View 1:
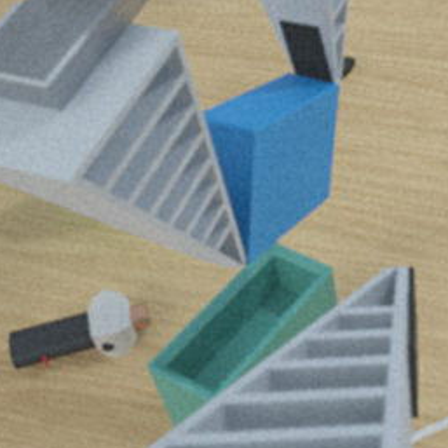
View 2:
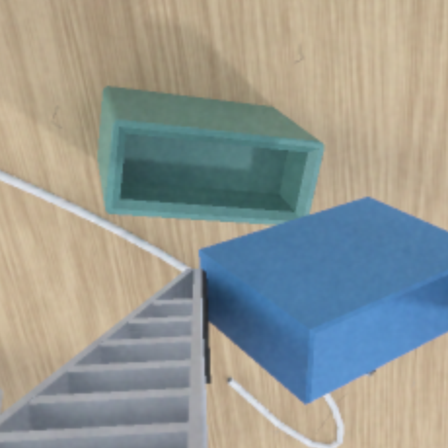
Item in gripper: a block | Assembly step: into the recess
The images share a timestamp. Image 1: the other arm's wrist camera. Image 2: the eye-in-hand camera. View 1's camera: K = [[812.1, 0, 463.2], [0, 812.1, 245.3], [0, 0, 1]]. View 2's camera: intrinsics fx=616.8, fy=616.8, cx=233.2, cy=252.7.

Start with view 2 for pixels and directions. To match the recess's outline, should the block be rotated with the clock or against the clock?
with
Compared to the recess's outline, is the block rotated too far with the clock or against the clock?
against
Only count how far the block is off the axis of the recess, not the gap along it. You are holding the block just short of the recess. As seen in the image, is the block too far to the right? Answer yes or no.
Yes
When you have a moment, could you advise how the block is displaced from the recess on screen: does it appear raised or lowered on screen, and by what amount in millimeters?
Lowered, 8 mm
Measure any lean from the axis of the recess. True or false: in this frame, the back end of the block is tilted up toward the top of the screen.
False
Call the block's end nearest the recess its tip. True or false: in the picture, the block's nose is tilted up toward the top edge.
True
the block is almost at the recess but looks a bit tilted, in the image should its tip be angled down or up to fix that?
its tip should be angled down.
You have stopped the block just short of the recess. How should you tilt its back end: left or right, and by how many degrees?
Left, 21°
